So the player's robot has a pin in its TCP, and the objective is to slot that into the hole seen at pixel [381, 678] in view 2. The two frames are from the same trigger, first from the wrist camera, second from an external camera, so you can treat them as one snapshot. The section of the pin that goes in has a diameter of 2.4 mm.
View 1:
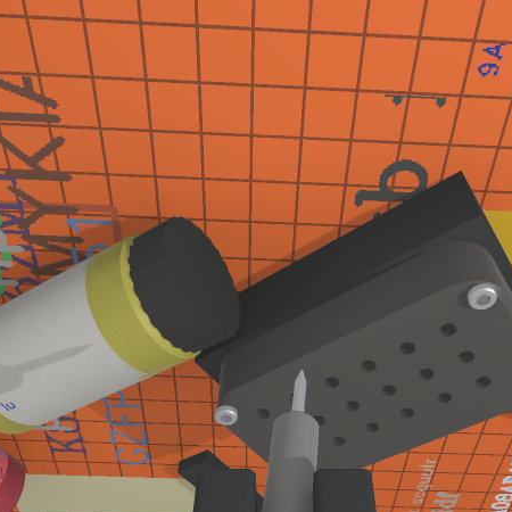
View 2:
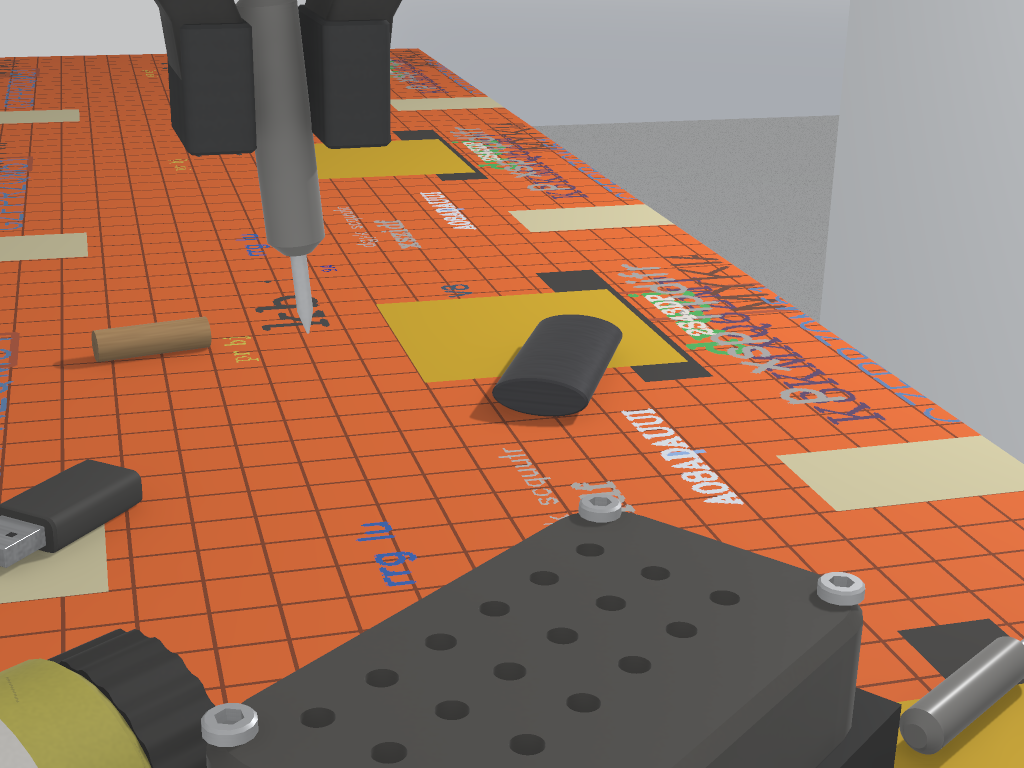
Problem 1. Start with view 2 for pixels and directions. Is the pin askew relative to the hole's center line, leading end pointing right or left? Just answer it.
Right
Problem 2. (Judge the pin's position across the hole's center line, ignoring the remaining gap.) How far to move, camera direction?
43.8 mm toward the camera.
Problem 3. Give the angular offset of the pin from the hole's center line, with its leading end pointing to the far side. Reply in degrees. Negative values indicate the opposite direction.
1
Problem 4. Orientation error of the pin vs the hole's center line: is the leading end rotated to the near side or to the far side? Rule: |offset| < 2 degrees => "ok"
ok
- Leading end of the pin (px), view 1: (301, 370)
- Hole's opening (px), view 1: (296, 398)
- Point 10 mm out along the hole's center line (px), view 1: (296, 425)
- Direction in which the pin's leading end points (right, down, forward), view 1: [0.09, -0.66, 0.74]
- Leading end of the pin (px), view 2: (308, 333)
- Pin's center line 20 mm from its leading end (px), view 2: (291, 203)
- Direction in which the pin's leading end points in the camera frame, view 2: [0.07, 0.92, 0.38]
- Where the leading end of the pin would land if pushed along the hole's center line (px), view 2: (314, 531)
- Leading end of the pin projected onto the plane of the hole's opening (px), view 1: (299, 274)
